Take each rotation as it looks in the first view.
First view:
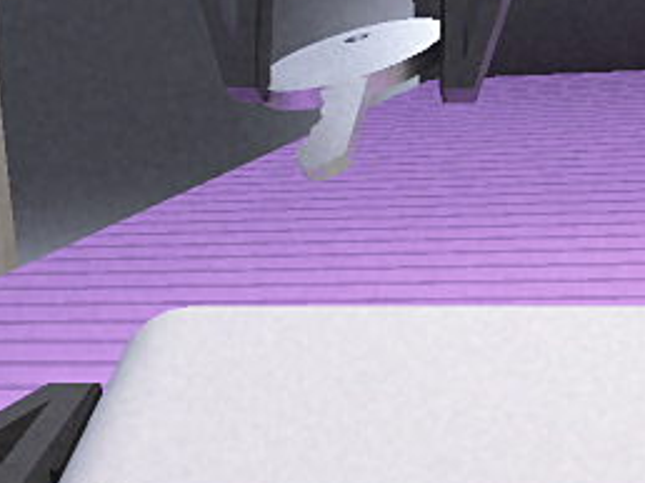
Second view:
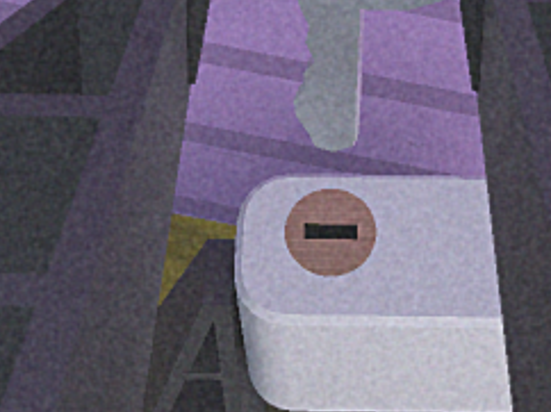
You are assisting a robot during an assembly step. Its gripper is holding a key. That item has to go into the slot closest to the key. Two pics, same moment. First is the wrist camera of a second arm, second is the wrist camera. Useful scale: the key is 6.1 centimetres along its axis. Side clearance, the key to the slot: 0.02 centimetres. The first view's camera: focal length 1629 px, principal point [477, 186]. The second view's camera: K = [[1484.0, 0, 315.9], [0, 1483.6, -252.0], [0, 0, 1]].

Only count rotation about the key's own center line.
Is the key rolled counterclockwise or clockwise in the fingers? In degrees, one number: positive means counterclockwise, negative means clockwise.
15
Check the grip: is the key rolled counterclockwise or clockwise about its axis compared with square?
Counterclockwise
